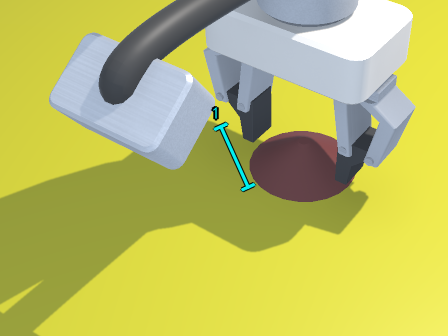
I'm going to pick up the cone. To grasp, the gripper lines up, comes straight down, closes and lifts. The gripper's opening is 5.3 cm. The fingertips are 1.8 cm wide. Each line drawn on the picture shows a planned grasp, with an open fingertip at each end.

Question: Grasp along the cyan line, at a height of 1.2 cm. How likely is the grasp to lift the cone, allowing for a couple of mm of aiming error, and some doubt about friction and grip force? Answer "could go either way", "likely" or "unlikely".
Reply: unlikely
